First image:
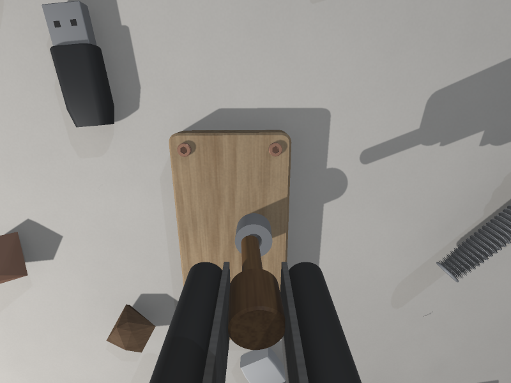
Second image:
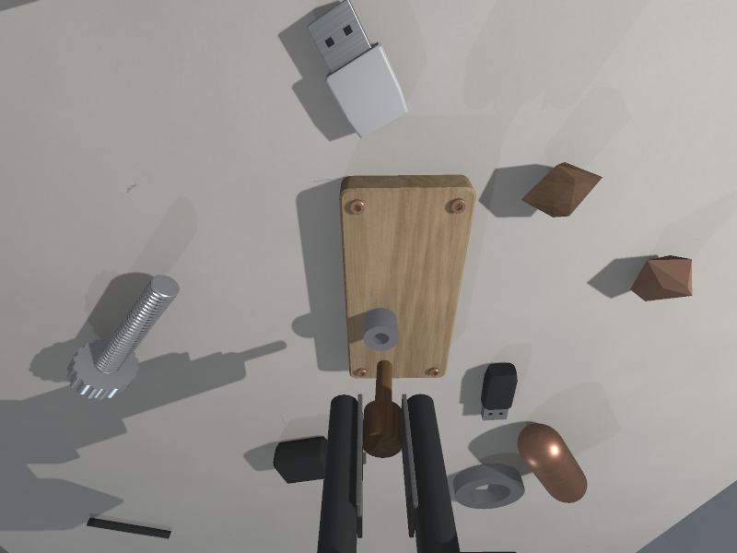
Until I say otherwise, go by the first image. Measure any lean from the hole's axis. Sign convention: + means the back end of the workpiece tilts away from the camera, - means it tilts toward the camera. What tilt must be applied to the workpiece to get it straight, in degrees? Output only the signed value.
-4
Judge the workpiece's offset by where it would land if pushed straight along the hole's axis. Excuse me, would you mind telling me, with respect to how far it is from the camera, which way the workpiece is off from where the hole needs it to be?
Too near the camera
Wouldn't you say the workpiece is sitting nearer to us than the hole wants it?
Yes
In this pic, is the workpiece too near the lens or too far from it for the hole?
Too near
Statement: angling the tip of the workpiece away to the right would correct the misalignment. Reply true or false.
true
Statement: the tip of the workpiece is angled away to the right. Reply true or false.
false
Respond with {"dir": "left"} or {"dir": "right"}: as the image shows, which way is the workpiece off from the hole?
{"dir": "left"}
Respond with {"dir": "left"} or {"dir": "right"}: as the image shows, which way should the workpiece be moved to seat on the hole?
{"dir": "right"}
